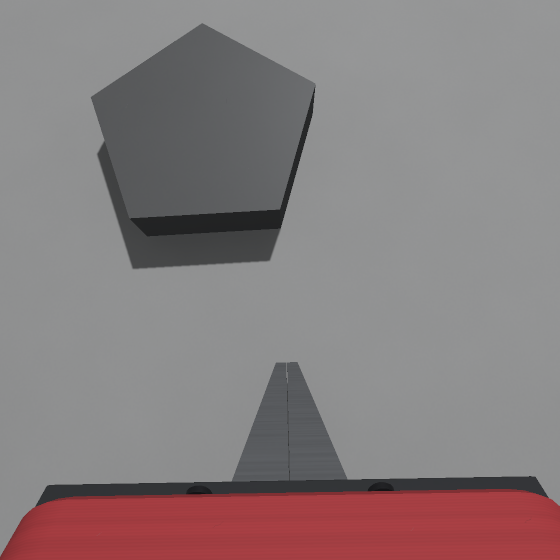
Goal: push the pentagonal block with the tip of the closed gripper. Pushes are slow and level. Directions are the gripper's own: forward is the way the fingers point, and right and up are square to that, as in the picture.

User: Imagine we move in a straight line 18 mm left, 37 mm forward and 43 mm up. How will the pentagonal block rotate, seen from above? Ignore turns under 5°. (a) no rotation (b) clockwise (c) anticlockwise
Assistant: a

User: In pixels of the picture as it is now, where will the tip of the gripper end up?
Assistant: (230, 199)

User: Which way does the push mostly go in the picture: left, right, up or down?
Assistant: up
